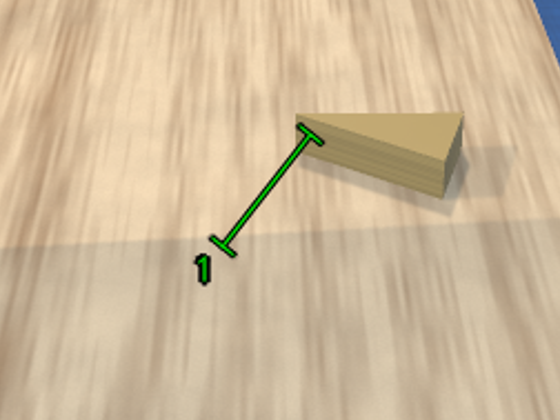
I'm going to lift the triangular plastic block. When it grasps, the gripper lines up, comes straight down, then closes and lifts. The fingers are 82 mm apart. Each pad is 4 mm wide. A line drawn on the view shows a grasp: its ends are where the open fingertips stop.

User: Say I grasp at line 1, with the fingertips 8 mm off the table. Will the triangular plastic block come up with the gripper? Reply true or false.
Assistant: false
